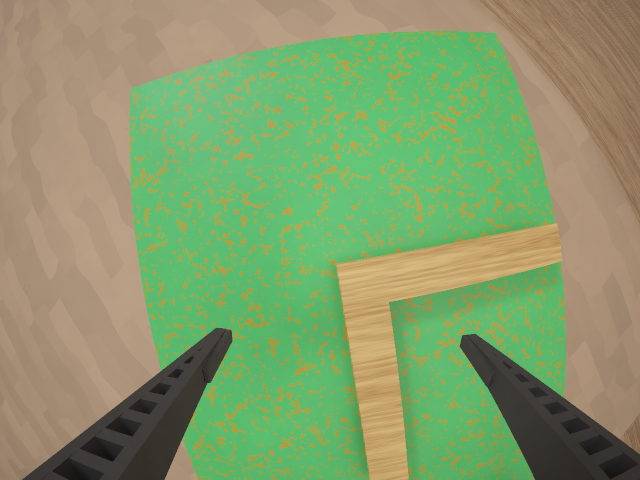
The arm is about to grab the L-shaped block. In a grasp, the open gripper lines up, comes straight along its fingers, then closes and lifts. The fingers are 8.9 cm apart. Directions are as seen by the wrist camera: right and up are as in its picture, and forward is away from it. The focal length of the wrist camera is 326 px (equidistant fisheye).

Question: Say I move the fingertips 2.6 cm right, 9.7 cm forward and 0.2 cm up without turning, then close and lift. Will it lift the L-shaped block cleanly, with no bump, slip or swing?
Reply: Yes
